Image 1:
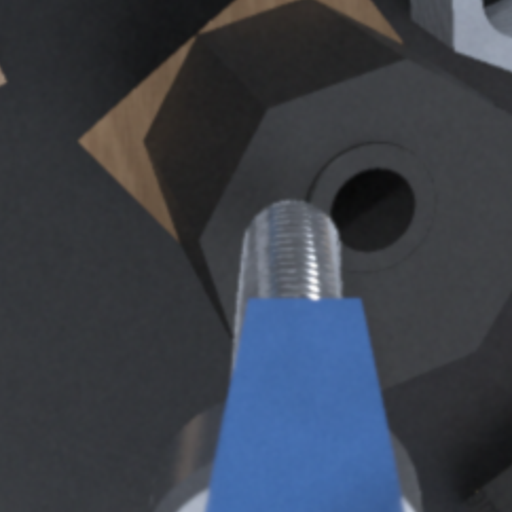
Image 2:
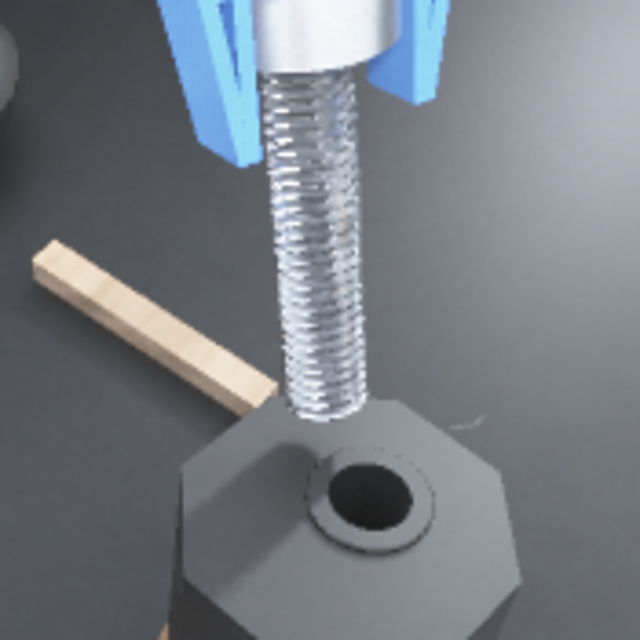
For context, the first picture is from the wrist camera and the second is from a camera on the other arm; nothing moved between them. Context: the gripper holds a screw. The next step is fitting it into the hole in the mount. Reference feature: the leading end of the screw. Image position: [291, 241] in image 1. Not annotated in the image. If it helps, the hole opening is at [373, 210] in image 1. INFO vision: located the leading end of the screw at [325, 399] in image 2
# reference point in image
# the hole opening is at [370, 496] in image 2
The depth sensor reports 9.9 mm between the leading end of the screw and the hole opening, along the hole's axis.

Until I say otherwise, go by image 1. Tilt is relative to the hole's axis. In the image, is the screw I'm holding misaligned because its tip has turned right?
Yes
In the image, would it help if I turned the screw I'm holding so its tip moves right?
No
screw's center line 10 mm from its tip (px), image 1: [291, 267]
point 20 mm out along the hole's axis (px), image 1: [414, 254]
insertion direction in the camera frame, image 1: [-0.29, -0.46, 0.84]
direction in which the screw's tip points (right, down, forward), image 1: [0.00, -0.49, 0.87]
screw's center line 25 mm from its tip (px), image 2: [319, 288]
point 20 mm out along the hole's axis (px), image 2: [388, 430]
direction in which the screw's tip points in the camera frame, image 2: [0.11, 0.79, 0.60]
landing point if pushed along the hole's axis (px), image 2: [319, 431]
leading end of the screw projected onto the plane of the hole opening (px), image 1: [275, 220]
